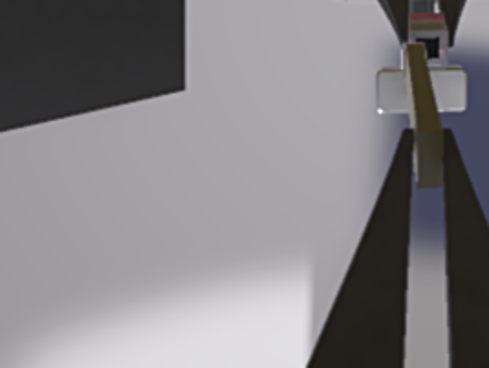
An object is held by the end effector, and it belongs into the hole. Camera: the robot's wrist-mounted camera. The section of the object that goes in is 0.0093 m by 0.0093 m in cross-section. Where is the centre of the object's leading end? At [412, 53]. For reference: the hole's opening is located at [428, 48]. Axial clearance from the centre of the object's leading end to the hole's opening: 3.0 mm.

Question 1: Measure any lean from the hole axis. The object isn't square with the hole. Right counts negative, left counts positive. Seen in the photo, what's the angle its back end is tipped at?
-3°
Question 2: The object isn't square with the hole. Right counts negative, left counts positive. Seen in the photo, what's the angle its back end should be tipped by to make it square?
3°
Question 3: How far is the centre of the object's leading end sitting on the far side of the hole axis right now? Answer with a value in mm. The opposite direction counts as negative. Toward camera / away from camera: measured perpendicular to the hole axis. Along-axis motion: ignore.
0.6
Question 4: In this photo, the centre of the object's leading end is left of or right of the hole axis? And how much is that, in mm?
6.6 mm left
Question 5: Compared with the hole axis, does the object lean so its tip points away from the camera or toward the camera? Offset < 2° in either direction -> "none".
away
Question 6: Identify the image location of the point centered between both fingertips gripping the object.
[427, 132]
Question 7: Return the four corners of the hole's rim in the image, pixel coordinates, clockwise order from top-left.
[416, 37], [439, 36], [439, 58], [416, 59]
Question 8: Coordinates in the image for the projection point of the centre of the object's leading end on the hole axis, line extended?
[428, 51]
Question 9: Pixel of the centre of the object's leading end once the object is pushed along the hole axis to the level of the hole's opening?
[412, 50]
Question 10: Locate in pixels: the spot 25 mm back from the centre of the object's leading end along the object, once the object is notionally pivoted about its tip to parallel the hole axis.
[413, 80]
